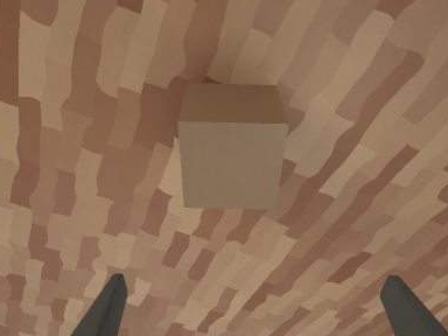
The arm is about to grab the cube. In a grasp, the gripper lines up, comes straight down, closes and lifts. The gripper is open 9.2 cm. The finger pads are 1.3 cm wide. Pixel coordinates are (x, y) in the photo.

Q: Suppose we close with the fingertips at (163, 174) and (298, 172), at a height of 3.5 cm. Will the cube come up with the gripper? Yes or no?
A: Yes
